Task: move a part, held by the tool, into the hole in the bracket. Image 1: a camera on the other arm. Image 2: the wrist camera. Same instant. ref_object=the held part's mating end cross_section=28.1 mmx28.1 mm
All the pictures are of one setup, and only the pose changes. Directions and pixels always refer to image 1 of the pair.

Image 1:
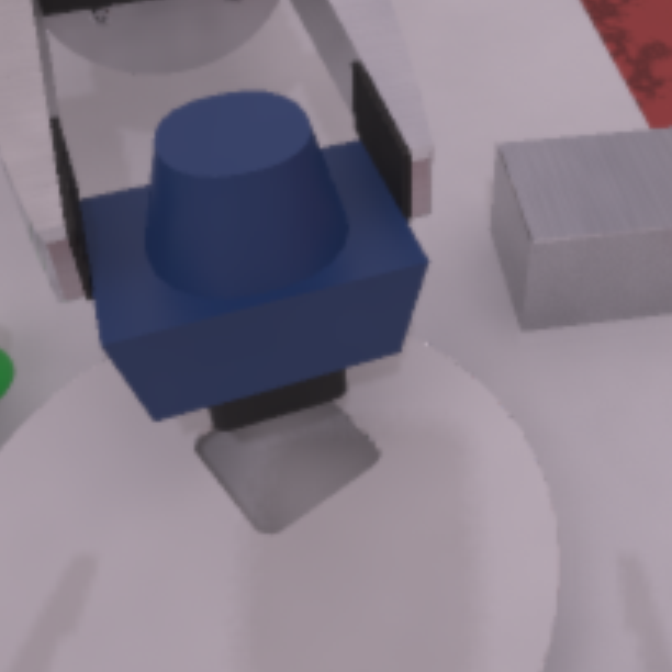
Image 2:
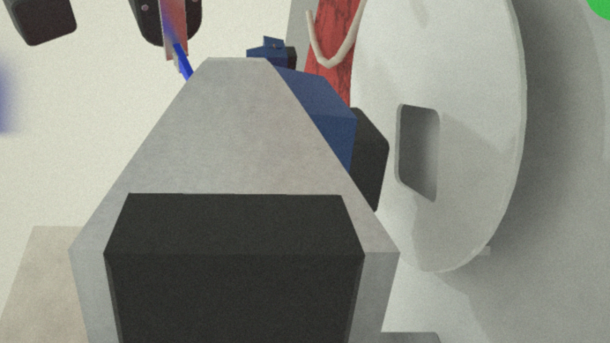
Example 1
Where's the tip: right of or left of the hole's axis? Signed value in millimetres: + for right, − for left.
-2

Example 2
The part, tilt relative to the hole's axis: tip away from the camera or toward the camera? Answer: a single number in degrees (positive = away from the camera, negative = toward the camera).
-3

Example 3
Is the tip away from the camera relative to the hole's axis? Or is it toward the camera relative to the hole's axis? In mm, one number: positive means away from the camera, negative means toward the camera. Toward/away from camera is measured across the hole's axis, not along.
7

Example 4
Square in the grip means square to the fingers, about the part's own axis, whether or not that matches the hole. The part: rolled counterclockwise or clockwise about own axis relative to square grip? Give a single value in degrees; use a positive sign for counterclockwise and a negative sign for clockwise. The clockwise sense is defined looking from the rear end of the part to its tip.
0

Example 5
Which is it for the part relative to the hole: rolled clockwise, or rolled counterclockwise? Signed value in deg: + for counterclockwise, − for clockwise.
-20

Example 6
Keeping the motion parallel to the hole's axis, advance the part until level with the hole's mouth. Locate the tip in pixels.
[276, 424]

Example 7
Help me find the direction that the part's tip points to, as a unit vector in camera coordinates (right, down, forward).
[-0.01, 0.79, 0.61]

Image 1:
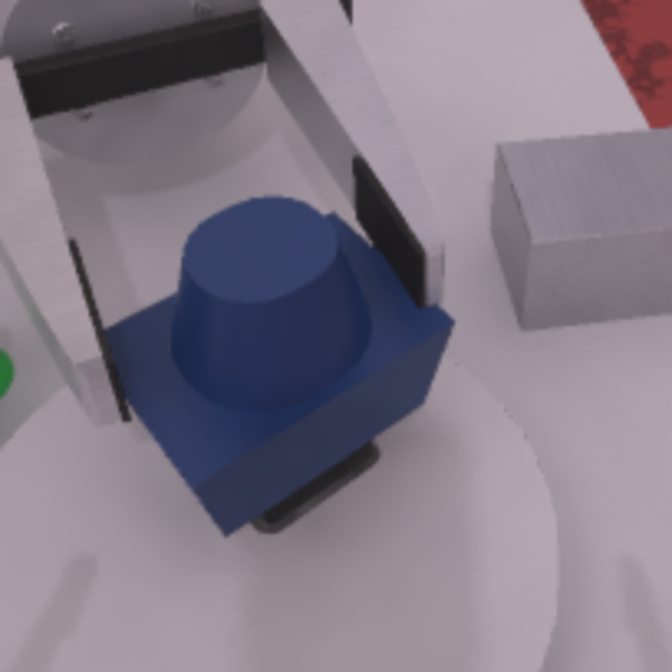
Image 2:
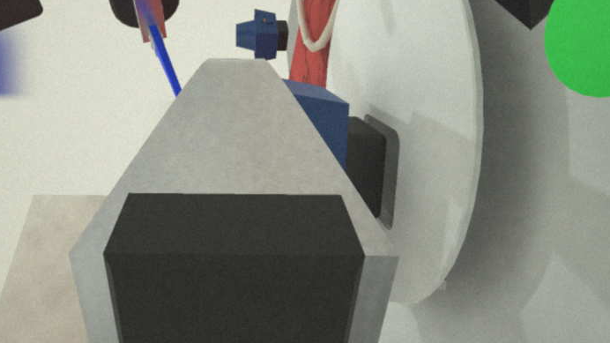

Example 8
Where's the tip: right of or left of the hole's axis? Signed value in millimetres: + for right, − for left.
0

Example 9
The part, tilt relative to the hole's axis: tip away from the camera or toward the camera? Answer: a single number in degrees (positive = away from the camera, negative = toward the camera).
0

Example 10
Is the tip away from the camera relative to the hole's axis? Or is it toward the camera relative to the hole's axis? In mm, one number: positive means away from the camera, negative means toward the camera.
-2

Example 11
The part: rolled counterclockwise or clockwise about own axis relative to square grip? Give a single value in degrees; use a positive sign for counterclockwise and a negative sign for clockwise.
13

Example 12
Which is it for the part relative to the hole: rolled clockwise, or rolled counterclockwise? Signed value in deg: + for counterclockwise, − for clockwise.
-1

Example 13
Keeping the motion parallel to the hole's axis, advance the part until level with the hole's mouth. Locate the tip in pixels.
[289, 454]

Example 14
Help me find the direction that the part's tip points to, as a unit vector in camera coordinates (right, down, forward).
[-0.02, 0.77, 0.64]

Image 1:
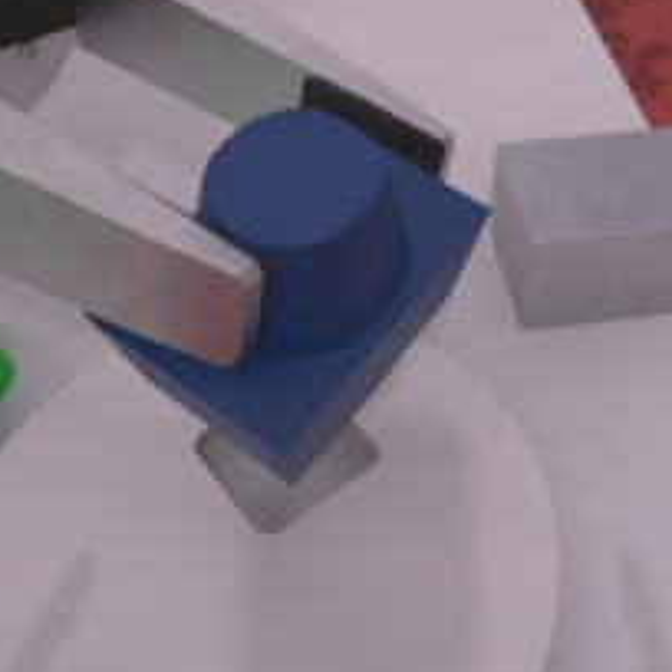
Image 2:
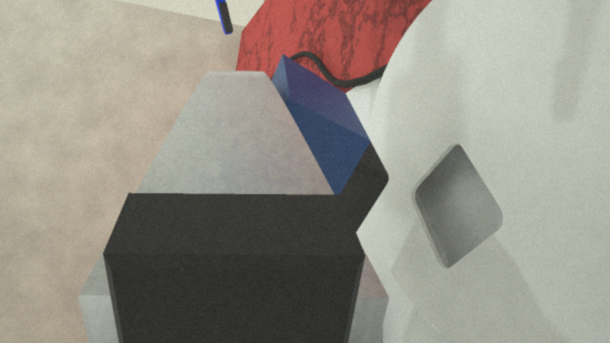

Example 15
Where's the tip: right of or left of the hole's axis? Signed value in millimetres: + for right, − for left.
6

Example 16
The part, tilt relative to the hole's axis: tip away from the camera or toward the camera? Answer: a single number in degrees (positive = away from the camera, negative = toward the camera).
11

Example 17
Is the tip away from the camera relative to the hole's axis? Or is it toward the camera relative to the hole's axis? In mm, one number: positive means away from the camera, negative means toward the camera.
-3

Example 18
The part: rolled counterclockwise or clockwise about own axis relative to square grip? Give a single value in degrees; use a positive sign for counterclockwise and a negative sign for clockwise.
0

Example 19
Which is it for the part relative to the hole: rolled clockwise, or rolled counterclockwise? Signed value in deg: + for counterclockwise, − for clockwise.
15

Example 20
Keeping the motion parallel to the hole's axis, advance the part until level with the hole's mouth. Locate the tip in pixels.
[316, 455]

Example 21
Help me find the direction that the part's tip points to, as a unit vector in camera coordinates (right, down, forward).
[-0.07, 0.64, 0.77]

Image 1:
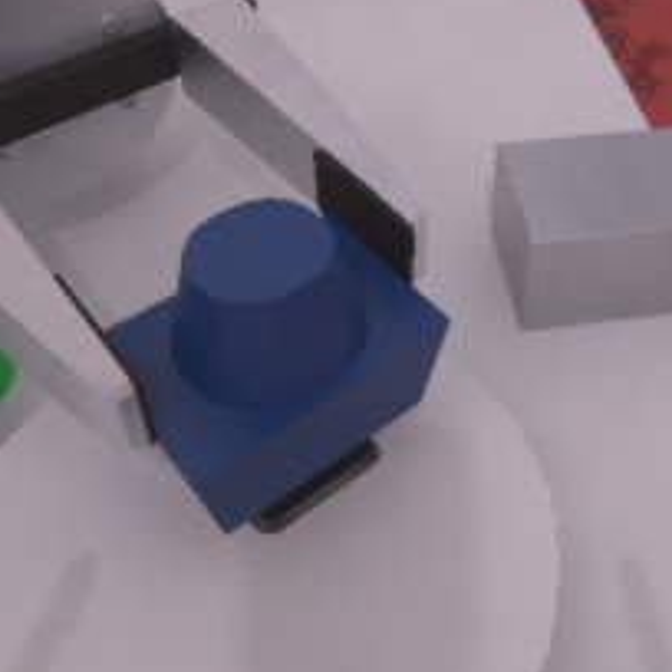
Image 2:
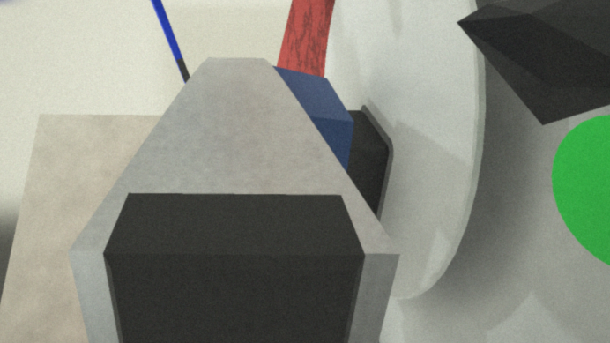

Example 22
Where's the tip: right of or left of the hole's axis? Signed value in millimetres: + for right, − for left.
0

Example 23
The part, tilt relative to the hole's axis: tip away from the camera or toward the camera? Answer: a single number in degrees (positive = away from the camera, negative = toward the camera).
0

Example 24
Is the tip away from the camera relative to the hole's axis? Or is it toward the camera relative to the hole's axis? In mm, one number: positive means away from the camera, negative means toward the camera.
0

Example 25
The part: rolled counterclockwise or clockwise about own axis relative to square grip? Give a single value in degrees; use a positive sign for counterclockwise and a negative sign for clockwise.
0

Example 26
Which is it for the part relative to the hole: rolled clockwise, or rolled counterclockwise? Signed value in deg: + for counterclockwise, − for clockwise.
0

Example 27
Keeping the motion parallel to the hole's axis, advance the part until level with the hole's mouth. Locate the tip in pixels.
[286, 447]

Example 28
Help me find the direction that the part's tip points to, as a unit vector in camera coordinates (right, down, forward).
[-0.02, 0.77, 0.64]

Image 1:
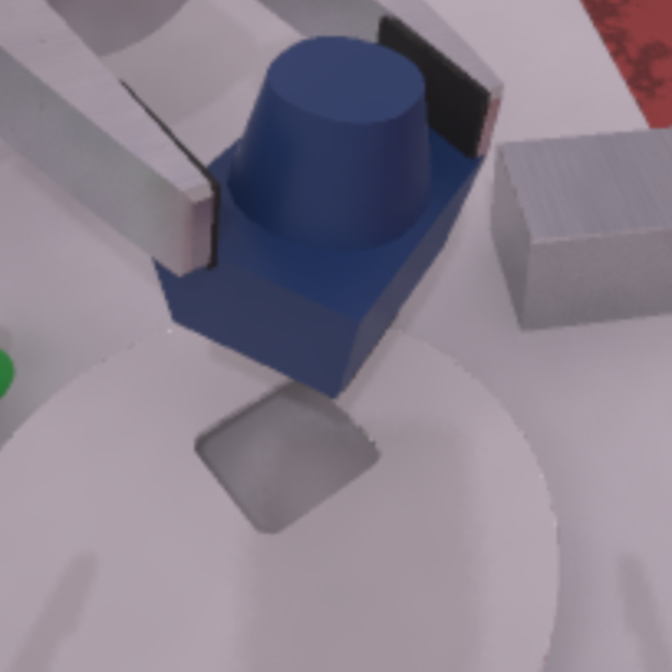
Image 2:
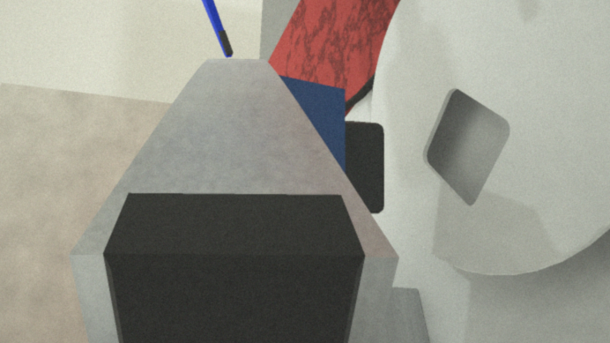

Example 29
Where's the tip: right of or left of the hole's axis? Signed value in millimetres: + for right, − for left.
8

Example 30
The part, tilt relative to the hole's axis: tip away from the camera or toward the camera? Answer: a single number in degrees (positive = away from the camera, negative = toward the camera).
-1

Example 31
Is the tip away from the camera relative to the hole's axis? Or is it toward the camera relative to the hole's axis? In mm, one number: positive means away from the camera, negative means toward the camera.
7

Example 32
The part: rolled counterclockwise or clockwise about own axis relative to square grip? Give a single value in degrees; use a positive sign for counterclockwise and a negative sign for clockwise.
25

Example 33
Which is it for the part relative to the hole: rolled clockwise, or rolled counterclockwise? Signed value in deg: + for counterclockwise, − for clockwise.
25

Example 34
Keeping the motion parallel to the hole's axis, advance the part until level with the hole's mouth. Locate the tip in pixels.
[320, 418]

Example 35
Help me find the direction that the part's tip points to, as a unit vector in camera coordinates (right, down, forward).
[-0.18, 0.79, 0.59]
